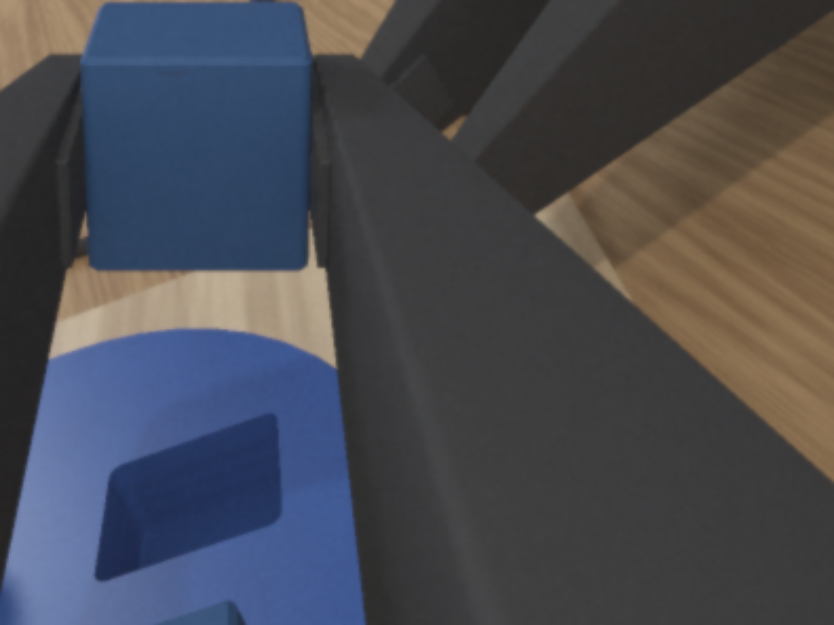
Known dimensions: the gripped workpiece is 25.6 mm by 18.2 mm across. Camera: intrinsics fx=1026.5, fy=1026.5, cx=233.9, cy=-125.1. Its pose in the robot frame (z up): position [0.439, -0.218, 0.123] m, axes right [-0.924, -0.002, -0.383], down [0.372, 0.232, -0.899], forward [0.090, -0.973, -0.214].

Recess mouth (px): (190, 492)
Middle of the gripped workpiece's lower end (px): (200, 229)
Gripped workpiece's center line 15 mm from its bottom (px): (199, 118)
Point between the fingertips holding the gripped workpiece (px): (202, 94)
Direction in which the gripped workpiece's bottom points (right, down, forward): [0.00, 0.97, 0.24]
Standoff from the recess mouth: 38.6 mm
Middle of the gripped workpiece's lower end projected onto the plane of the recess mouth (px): (315, 471)
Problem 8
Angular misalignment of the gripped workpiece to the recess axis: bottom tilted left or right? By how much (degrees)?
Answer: 21° left
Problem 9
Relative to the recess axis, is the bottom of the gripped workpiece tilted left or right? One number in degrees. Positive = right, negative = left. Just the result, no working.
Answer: -21
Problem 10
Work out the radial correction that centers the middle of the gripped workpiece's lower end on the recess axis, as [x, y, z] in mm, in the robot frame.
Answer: [18.1, -3.7, 0.0]
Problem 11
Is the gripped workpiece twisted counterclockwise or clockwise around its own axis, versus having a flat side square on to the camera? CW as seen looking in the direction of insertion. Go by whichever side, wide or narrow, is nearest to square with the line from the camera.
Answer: Clockwise
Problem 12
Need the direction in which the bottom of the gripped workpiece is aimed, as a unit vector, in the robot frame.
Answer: [0.38, -0.01, -0.92]
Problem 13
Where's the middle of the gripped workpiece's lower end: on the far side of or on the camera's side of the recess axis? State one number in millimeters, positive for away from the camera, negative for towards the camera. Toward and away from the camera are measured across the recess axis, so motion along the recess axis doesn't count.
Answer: -9.5
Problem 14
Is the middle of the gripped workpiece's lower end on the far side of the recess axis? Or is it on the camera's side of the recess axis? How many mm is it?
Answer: 9.5 mm to the camera's side
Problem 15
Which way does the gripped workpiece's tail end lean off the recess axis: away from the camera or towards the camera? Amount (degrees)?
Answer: 8° towards
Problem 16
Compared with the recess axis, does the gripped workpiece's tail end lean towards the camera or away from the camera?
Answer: Towards
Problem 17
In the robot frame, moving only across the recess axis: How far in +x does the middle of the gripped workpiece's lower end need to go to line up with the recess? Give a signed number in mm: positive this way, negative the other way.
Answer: +18.1
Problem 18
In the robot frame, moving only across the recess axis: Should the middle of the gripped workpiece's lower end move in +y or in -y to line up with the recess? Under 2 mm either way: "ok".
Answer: -y
